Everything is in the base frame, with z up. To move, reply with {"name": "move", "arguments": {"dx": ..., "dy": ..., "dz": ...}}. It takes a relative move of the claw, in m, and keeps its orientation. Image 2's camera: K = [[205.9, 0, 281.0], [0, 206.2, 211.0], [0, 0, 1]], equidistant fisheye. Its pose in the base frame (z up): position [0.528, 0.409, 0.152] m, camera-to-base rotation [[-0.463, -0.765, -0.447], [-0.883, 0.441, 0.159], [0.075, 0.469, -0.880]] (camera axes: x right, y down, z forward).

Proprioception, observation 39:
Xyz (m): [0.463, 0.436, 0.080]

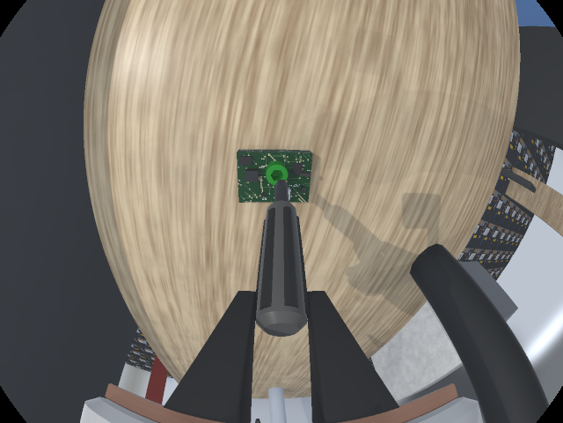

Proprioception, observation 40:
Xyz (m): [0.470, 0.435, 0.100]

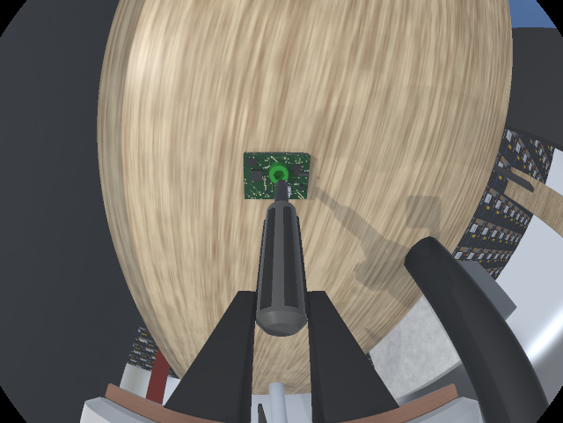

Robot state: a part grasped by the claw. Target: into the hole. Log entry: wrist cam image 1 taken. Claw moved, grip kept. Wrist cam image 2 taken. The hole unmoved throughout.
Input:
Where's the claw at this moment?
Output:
[0.470, 0.435, 0.100]
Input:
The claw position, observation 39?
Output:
[0.463, 0.436, 0.080]
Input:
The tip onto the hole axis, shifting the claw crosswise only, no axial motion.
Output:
{"name": "move", "arguments": {"dx": 0.001, "dy": 0.000, "dz": 0.000}}
